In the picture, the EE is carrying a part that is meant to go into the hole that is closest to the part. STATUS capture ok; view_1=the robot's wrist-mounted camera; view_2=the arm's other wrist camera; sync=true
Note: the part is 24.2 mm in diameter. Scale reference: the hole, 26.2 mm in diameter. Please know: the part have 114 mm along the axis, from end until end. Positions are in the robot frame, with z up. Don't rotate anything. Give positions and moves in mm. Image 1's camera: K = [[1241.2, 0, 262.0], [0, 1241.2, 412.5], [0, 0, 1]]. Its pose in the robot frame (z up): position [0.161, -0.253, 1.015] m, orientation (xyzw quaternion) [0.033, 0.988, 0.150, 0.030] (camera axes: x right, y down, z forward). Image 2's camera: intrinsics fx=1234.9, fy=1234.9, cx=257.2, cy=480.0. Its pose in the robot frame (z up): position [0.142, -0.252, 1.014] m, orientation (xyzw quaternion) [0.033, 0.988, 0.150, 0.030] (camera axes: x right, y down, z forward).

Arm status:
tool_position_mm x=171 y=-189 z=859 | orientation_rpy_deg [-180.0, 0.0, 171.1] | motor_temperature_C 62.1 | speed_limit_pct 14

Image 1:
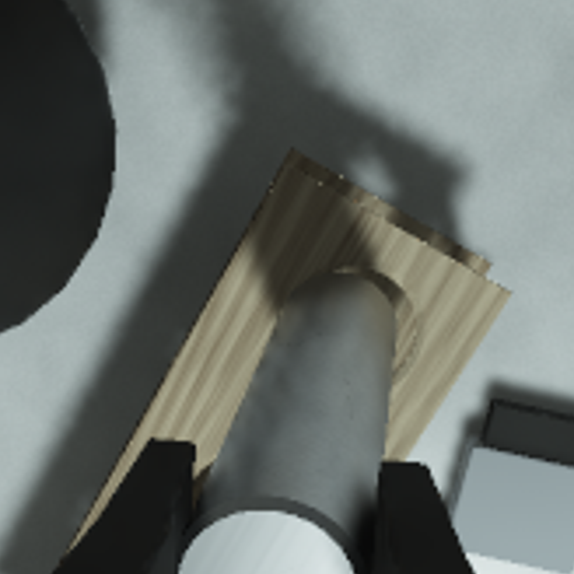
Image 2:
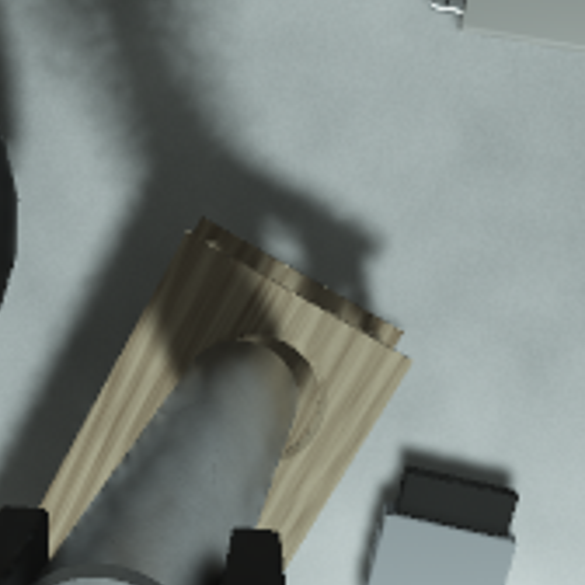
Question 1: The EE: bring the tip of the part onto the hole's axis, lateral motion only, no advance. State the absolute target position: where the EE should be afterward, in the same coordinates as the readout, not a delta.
x=168 y=-188 z=859
